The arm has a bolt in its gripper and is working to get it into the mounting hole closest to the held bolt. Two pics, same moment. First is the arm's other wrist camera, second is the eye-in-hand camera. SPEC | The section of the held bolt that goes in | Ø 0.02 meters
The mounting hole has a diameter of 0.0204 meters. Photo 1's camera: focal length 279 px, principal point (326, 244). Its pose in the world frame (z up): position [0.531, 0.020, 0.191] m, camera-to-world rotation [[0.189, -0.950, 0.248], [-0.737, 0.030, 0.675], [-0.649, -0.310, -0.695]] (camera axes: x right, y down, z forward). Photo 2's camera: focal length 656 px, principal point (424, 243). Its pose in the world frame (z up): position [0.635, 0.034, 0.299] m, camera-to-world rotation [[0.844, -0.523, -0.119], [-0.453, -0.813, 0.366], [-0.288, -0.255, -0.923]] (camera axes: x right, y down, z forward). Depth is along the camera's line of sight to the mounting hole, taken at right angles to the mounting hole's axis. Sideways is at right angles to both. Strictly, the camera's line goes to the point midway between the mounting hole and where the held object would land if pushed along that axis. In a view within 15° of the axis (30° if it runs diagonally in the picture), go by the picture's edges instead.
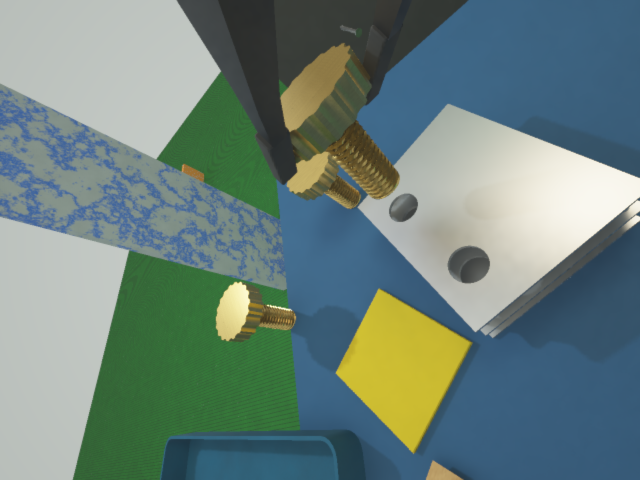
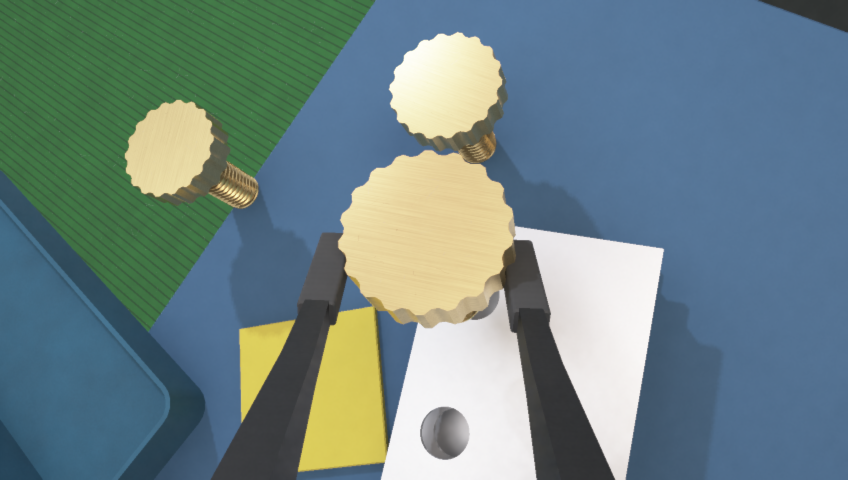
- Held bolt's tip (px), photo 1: (384, 185)
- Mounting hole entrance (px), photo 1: (402, 207)
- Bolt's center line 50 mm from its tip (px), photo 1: (325, 118)
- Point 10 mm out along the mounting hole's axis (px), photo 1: (395, 201)
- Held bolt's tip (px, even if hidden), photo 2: (456, 297)
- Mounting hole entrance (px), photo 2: (475, 295)
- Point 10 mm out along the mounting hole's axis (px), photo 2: (469, 290)
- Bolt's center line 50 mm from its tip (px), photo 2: (432, 247)
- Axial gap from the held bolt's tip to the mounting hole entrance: 35.3 mm
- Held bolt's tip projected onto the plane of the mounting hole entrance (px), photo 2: (477, 313)
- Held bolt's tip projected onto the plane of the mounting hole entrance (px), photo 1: (412, 210)
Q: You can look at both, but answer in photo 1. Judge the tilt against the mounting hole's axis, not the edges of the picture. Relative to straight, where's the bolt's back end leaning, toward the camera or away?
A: It's leaning away from the camera.
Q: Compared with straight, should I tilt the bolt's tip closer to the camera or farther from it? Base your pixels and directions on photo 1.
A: Farther from the camera.
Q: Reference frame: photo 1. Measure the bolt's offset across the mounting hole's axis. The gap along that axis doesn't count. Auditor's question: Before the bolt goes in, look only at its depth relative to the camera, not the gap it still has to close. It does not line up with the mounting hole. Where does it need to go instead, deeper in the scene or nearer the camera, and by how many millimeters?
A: Deeper in the scene, 7.1 mm
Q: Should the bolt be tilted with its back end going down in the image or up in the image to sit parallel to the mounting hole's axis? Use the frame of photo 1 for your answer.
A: Down
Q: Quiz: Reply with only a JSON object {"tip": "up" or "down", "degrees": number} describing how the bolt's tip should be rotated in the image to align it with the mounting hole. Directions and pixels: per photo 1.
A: {"tip": "up", "degrees": 5}
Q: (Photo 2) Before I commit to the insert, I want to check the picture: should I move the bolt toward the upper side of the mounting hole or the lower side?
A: Move it toward the upper side in the picture.
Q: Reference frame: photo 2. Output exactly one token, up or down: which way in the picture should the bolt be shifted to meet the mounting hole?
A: up
